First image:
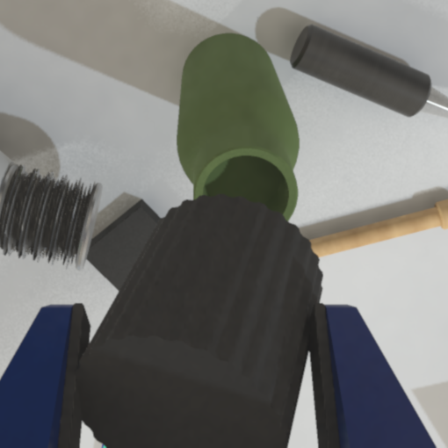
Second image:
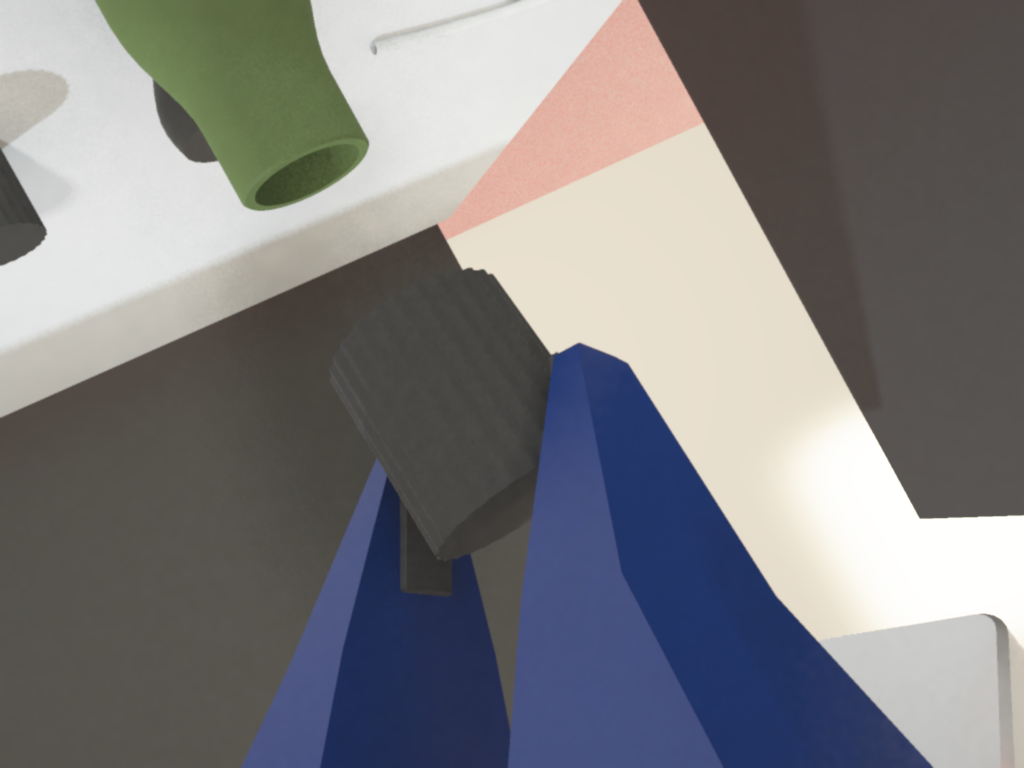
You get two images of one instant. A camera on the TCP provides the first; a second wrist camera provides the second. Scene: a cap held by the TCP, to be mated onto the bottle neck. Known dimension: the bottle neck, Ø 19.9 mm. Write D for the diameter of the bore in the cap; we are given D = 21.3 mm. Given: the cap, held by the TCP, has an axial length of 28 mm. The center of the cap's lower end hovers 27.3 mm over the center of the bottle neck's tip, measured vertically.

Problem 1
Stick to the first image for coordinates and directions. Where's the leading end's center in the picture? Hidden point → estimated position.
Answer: (234,268)
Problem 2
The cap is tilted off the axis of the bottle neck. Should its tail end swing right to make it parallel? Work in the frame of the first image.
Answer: Yes
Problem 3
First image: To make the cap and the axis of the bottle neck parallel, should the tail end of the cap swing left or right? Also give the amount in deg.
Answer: Right, 18°
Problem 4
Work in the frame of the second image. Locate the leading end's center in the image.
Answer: (417,334)
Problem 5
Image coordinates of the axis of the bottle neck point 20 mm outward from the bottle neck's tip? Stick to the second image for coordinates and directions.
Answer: (376,299)
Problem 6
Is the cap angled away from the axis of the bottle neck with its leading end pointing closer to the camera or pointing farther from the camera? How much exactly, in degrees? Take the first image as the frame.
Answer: Closer, 9°
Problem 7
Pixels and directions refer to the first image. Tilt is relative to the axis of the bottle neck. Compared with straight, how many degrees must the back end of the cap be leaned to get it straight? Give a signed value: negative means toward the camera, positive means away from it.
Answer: -9°
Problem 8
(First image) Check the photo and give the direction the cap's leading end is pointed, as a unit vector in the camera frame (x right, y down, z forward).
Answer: [0.29, -0.47, 0.84]
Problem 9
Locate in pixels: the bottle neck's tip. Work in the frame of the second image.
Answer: (308,175)
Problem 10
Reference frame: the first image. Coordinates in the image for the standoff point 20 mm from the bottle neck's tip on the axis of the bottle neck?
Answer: (253,246)
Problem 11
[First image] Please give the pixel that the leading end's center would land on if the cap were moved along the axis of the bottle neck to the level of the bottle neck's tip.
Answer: (227,194)
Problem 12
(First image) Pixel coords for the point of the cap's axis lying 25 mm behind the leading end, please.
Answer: (183,398)
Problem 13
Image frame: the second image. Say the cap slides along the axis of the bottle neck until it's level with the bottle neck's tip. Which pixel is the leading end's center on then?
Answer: (322,162)
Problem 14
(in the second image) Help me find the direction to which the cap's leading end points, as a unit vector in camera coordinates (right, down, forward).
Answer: [-0.54, -0.78, 0.32]
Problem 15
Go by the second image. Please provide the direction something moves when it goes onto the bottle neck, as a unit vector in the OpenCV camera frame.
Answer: [-0.48, -0.88, -0.02]
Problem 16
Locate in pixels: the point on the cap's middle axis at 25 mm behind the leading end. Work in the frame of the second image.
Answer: (513,480)
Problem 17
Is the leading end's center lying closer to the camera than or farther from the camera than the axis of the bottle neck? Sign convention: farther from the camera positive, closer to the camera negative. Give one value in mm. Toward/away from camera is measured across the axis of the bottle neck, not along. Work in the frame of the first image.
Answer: -1
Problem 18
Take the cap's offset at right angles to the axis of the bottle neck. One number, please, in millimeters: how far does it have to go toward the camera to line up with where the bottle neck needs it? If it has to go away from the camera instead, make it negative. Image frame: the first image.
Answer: -1 mm
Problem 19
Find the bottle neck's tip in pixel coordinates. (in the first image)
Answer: (245,195)
